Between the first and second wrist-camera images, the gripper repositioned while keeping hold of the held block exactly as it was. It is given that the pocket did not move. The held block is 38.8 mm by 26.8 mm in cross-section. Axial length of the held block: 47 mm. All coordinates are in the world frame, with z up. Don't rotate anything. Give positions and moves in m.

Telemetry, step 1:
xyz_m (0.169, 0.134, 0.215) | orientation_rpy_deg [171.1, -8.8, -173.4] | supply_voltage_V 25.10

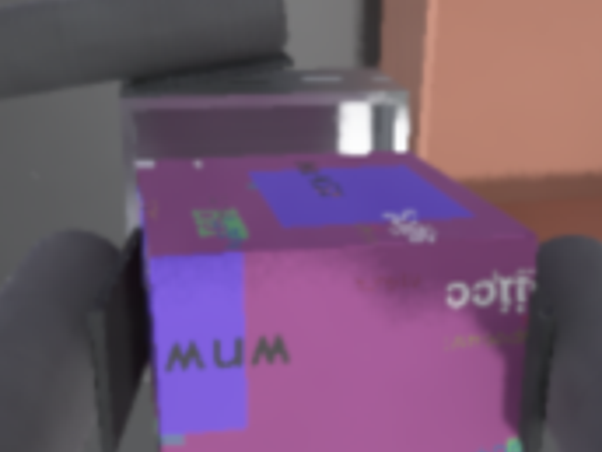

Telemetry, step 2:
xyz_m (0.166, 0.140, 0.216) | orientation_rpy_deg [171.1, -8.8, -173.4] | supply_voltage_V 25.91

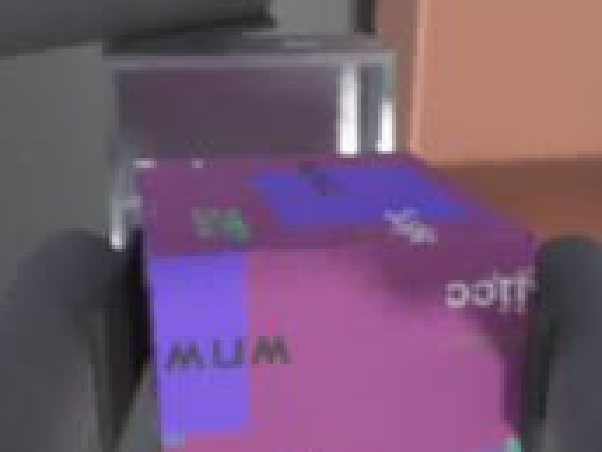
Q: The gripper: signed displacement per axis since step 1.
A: (-0.003, 0.006, 0.001)
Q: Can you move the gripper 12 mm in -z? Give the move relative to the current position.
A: (0.000, 0.000, -0.012)
